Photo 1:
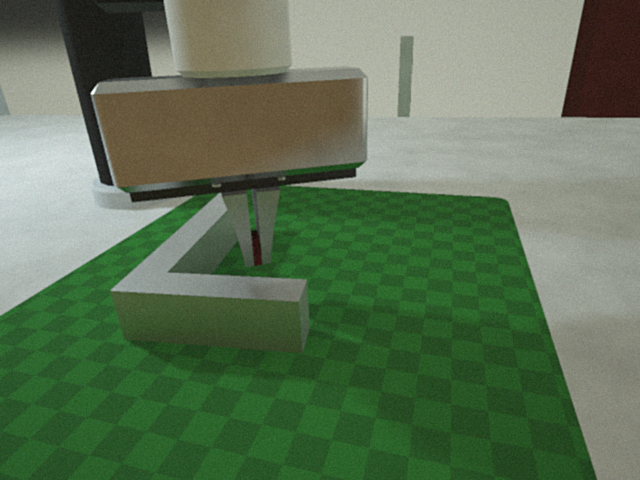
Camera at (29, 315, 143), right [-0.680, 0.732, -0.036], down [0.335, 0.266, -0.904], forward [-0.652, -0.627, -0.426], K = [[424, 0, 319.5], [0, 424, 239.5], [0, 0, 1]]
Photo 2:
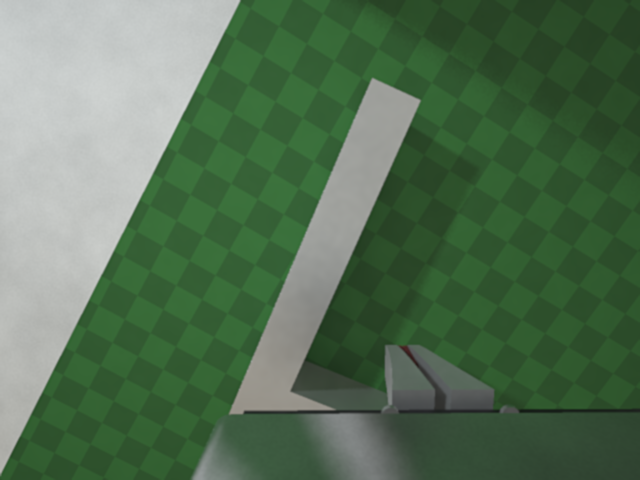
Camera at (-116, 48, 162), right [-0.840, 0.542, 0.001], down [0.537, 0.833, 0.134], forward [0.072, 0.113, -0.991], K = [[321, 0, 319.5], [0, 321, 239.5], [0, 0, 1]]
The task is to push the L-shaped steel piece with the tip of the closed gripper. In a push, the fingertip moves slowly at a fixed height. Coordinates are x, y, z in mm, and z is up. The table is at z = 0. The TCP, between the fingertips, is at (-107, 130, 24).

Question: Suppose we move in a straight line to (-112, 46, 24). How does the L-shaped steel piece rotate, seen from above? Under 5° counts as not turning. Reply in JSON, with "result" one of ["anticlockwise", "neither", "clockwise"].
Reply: {"result": "anticlockwise"}

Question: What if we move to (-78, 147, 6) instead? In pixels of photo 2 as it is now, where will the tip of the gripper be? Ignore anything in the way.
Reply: (362, 396)

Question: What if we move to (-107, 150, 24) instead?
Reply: (423, 393)

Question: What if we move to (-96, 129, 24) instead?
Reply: (378, 371)

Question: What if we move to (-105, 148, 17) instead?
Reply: (413, 383)
